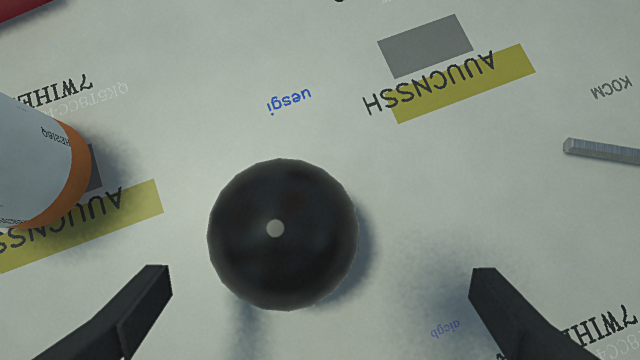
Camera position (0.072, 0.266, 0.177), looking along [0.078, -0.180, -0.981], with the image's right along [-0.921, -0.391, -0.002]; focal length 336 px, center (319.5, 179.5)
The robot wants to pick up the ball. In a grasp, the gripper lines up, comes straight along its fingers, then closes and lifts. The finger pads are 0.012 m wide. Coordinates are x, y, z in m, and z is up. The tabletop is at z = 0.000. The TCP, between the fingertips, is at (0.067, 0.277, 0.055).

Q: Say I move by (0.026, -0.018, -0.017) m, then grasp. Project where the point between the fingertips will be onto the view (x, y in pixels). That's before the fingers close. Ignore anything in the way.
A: (279, 209)

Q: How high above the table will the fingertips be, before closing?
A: 0.038 m

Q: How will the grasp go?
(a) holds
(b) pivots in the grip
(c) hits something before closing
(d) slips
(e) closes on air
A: a

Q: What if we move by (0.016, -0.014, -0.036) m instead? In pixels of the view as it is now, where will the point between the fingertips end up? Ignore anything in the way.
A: (301, 230)

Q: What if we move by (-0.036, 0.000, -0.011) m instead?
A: (409, 317)
